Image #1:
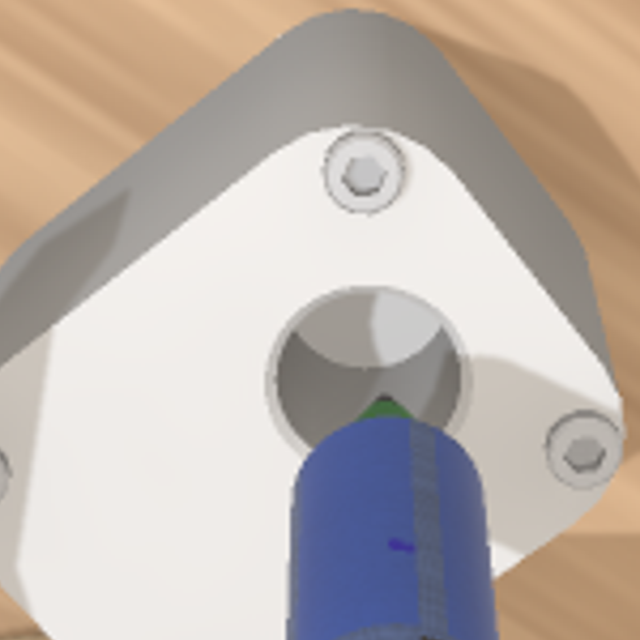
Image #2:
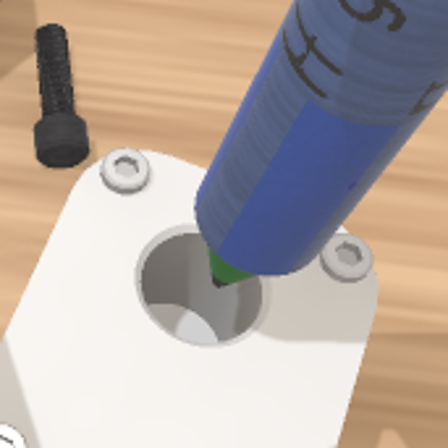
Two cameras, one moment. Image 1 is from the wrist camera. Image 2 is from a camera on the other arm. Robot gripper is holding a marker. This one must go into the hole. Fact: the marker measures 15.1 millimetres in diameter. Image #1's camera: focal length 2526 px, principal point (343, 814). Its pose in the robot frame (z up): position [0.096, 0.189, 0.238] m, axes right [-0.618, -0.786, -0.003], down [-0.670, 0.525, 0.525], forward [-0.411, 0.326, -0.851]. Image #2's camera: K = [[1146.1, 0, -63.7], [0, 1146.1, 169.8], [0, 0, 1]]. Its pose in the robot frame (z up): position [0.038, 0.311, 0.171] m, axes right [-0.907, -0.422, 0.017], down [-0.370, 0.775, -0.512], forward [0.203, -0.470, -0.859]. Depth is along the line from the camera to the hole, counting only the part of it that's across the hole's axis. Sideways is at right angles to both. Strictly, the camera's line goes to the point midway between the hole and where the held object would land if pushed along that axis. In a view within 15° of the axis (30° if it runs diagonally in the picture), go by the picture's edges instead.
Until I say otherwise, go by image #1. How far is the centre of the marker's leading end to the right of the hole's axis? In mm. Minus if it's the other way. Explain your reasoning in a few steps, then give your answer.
Leading end at (384, 401), hole at (368, 385)
Gap along the axis ≈ 1.1 mm
Pushed straight in, it lands at (384, 396)
Its miss has a component of 15.4 px right
Scale that way ≈ 11.82 px/mm
Offset = 15.4 / 11.82 = 1.3 mm
=> 1.3
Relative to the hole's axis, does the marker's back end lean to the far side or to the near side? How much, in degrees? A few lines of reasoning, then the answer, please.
Leading end at (384, 401)
30 mm back along its center line: (390, 571)
If it were straight, that would be at (389, 557)
The difference has a component of 14.2 px to the far side
At about 12.15 px/mm, that's 14.2 / 12.15 = 1.2 mm
Its back end leans asin(1.2 / 30) = 2° that way, so its leading end points to the near side
=> far side, 2°
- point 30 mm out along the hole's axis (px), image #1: (371, 538)
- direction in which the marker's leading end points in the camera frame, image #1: [0.00, -0.56, 0.83]
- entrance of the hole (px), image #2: (203, 283)
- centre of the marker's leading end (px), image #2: (218, 282)
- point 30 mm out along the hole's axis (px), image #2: (264, 163)
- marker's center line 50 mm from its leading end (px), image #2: (358, 60)
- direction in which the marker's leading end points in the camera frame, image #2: [-0.04, 0.48, 0.88]
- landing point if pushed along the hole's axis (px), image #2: (216, 285)
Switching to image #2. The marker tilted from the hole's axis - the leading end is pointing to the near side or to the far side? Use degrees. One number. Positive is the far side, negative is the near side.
1
